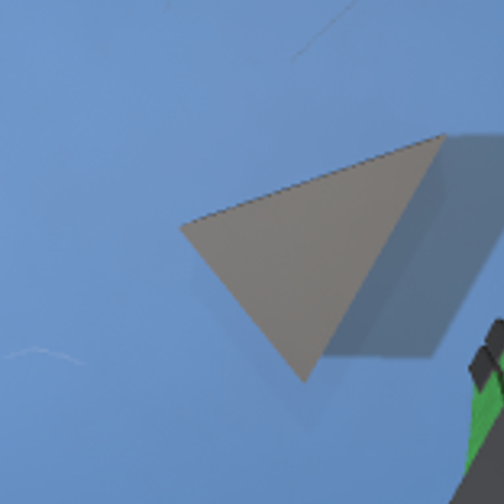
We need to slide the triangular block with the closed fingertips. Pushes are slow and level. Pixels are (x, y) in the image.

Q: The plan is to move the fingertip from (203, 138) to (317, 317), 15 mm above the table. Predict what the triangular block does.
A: It slides, and turns counterclockwise by about 60° (seen from above).
